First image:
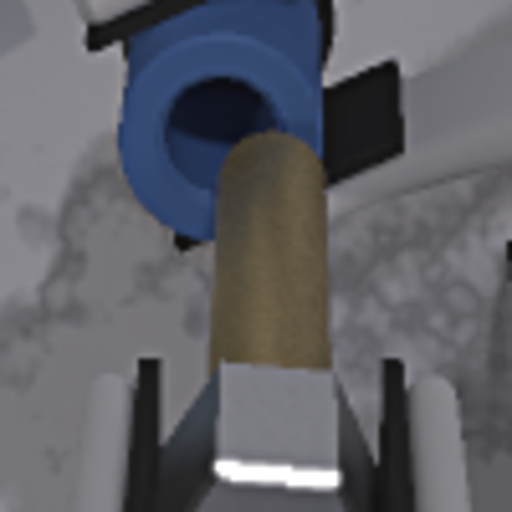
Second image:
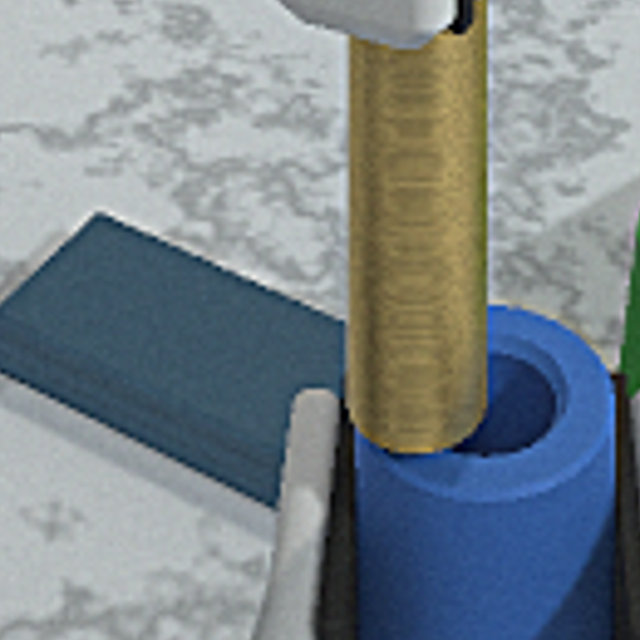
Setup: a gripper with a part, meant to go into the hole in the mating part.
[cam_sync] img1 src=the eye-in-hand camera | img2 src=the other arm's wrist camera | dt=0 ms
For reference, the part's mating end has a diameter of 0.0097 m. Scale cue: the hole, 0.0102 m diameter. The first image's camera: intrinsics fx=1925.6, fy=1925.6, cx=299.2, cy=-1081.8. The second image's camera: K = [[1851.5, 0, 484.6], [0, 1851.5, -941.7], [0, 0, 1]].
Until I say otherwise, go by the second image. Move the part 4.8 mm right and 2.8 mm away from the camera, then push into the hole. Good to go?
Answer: Yes. It's already straight, so go ahead.
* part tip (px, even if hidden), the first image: (271, 183)
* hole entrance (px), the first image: (220, 140)
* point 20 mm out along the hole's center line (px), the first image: (212, 294)
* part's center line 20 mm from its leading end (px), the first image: (270, 344)
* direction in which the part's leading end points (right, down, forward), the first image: [-0.01, 0.02, 1.00]
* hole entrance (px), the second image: (485, 391)
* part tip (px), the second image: (417, 405)
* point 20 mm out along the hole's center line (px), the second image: (485, 115)
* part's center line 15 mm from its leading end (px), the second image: (417, 194)
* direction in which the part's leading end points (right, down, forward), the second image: [0.00, 1.00, 0.03]
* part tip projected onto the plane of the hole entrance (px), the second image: (417, 422)
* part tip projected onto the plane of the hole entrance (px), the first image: (271, 175)
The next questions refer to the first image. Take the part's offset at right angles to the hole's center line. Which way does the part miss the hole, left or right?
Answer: right
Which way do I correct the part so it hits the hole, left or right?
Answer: left
